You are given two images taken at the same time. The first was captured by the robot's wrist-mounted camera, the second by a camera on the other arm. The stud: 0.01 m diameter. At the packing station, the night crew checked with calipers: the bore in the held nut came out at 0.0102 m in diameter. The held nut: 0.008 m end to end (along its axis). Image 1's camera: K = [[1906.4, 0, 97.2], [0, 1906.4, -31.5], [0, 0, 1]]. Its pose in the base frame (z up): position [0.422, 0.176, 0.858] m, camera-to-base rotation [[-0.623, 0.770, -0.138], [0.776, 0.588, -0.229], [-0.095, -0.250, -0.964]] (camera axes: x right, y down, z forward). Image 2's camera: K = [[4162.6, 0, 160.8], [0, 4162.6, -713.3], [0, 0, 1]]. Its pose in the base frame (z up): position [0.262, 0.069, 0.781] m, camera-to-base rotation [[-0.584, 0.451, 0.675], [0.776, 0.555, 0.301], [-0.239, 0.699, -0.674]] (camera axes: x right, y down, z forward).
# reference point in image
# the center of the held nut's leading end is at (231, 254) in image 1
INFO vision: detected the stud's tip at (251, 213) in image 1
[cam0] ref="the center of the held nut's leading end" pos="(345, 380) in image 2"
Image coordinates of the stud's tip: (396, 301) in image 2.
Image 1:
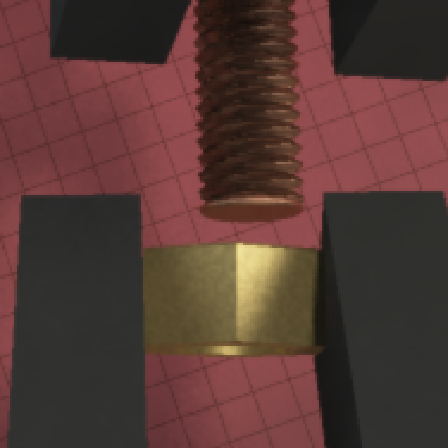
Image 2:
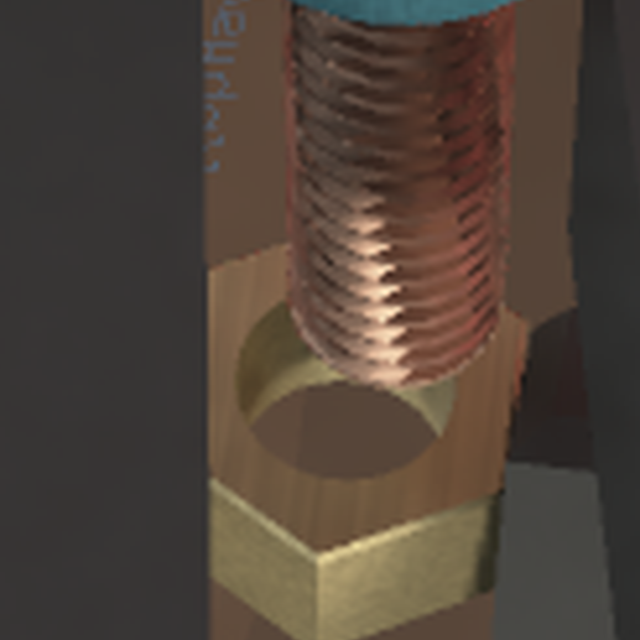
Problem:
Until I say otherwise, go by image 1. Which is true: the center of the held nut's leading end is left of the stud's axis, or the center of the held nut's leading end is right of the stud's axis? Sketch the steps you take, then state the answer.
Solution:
Leading end at (231, 254), stud at (251, 213)
Gap along the axis ≈ 4.1 mm
Pushed straight on, it lands at (229, 210)
Its miss has a component of 21.8 px left
Scale that way ≈ 10.92 px/mm
Offset = 21.8 / 10.92 = 2.0 mm
So: left
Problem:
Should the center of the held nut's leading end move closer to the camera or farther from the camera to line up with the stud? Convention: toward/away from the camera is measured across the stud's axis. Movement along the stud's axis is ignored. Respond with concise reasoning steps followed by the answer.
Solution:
Image 1: leading end at (231, 254), stud at (251, 213)
Image 2: leading end at (345, 380), stud at (396, 301)
Let g be the gap along the axis, d the offset away from image 1's camera, and s the offset to the right in image 1
s ≈ -2.0 mm
In image 1 it looks 3.6 mm out along the axis: 0.98 g + 0.18 d = 3.6
In image 2 it looks 3.6 mm out along the axis: 0.56 g - 0.82 d + 0.15 s = 3.6
Solving: g = 4.0 mm, d = -2.0 mm
So: farther
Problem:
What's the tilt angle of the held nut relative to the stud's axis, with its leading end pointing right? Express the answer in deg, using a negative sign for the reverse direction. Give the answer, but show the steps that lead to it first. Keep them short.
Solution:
Leading end at (231, 254)
10 mm back along its center line: (232, 367)
If it were straight, that would be at (234, 366)
The difference has a component of 2.5 px left
At about 11.24 px/mm, that's 2.5 / 11.24 = 0.2 mm
Its rear end leans asin(0.2 / 10) = 1° that way, so its leading end points right
So: 1
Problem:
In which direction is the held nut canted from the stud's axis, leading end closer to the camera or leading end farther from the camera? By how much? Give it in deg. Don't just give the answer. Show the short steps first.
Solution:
Leading end at (231, 254)
10 mm back along its center line: (232, 367)
If it were straight, that would be at (234, 366)
The difference has a component of 0.3 px farther from the camera
At about 1.16 px/mm, that's 0.3 / 1.16 = 0.3 mm
Its rear end leans asin(0.3 / 10) = 2° that way, so its leading end points closer to the camera
So: 2 degrees closer
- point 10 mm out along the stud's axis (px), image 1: (255, 323)
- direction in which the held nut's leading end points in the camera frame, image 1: [0.01, -0.96, 0.27]
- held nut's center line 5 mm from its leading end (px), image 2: (343, 437)
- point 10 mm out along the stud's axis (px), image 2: (394, 421)
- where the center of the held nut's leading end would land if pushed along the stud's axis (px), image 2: (344, 330)
